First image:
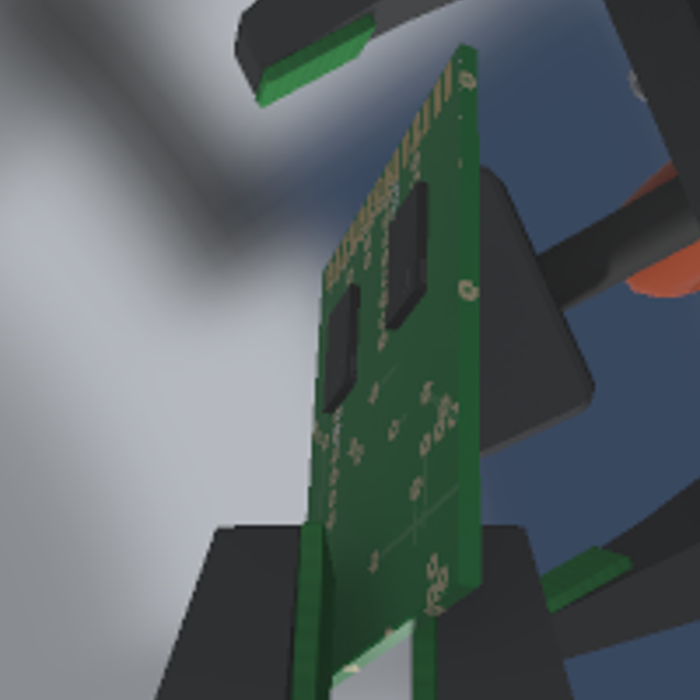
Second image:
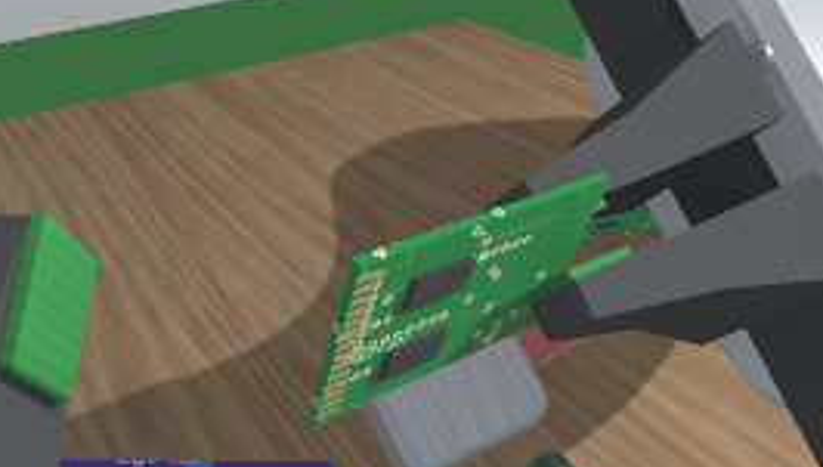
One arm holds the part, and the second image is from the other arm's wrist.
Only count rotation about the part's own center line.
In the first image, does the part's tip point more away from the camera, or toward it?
away
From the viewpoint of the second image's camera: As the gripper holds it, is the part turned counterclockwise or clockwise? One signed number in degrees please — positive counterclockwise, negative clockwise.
26
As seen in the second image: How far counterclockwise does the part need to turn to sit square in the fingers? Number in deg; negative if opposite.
-26
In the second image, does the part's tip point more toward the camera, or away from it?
toward
